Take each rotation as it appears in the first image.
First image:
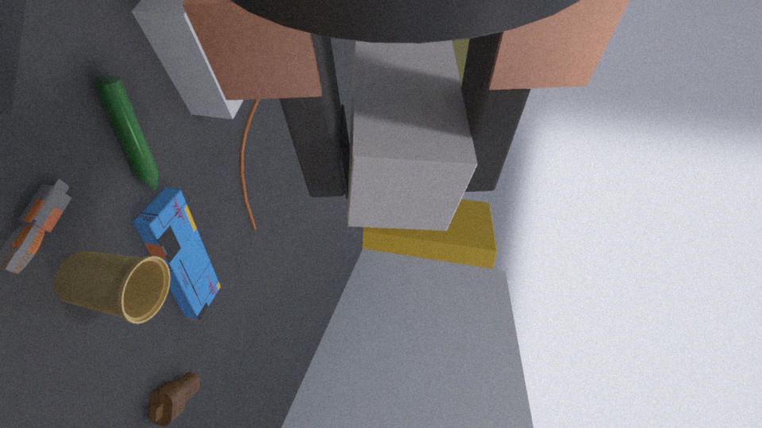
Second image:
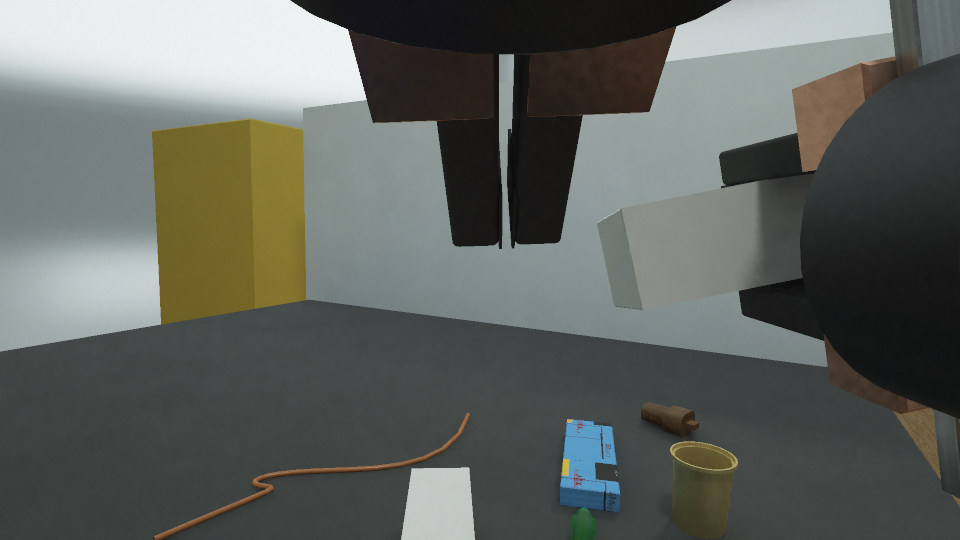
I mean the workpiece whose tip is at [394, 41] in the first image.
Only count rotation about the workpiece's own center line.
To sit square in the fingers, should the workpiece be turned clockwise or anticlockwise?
Anticlockwise
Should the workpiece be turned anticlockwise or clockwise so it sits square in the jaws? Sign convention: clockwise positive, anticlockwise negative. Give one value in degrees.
-8.3
